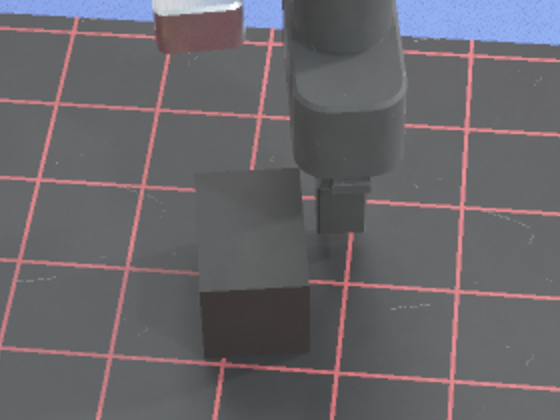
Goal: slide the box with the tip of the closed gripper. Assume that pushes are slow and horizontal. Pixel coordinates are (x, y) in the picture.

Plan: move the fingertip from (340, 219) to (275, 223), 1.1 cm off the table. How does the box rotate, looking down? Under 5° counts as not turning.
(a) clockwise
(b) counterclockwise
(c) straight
b
